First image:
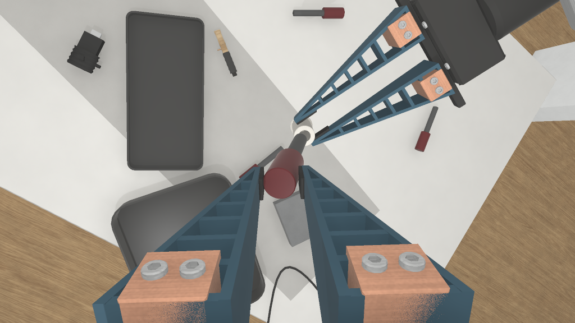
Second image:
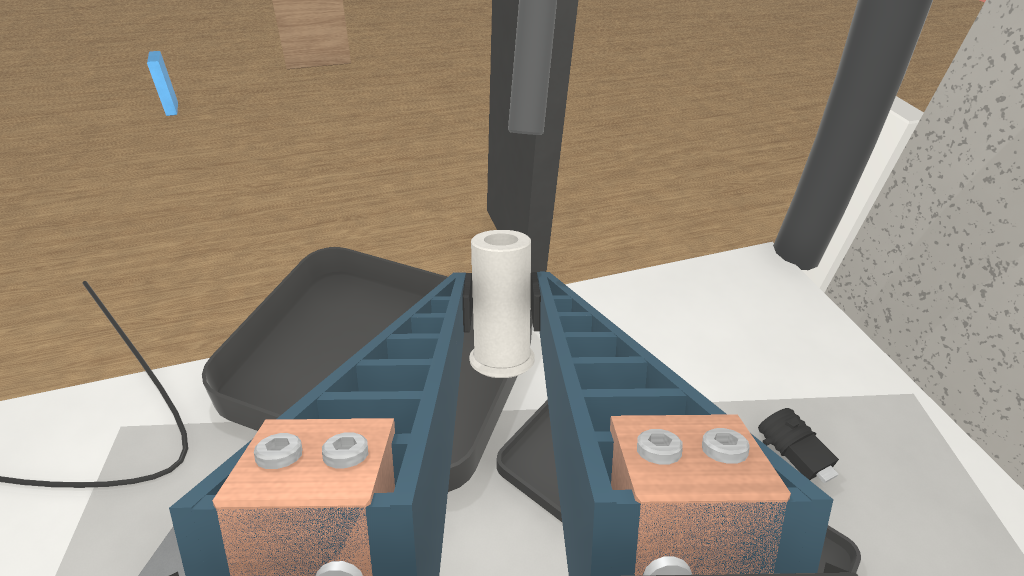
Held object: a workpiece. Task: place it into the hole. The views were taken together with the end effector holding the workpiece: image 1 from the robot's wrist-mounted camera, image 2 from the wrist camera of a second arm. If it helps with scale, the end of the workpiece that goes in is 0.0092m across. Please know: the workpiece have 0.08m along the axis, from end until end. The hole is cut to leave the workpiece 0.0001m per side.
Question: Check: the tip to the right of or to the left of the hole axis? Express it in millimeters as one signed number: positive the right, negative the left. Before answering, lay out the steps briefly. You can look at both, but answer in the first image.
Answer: Tip at (300, 139), hole at (304, 136)
Gap along the axis ≈ 28.1 mm
Pushed straight in, it lands at (298, 130)
Its miss has a component of 6.5 px to the left
Scale that way ≈ 1.3 px/mm
Offset = 6.5 / 1.3 = 5.0 mm
Final answer: -5.0

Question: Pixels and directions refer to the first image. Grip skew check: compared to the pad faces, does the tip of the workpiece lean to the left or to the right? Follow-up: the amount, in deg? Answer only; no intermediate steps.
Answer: Right, 11°

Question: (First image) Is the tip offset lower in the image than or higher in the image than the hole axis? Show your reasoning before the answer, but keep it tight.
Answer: Tip at (300, 139), hole at (304, 136)
Gap along the axis ≈ 28.1 mm
Pushed straight in, it lands at (298, 130)
Its miss has a component of 5.5 px toward the top of the picture
Scale that way ≈ 1.27 px/mm
Offset = 5.5 / 1.27 = 4.3 mm
Final answer: Higher

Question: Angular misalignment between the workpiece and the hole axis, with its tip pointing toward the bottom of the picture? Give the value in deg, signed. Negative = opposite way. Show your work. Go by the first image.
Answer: Tip at (300, 139)
50 mm back along its center line: (289, 163)
If it were straight, that would be at (306, 161)
The difference has a component of 1.6 px toward the bottom of the picture
At about 1.71 px/mm, that's 1.6 / 1.71 = 0.9 mm
Its tail end leans asin(0.9 / 50) = 1° that way, so its tip points toward the top of the picture
Final answer: -1

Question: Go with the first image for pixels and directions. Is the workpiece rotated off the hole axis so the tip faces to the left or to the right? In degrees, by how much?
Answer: Right, 11°

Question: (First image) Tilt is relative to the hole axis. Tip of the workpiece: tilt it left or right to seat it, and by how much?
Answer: Left by 11°
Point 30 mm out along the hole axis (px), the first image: (307, 146)
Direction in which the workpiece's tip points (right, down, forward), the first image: [0.17, -0.33, 0.93]
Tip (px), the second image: (525, 133)
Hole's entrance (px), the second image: (501, 239)
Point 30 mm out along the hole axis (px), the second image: (500, 127)
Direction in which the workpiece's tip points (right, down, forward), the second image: [-0.09, 0.96, 0.27]
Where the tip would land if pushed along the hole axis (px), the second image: (524, 237)

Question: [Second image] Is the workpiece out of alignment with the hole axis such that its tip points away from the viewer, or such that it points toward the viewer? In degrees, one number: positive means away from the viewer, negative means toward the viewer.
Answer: -10

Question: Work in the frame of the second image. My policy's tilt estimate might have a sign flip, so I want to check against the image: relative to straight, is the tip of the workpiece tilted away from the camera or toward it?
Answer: The tip is tilted toward the camera.
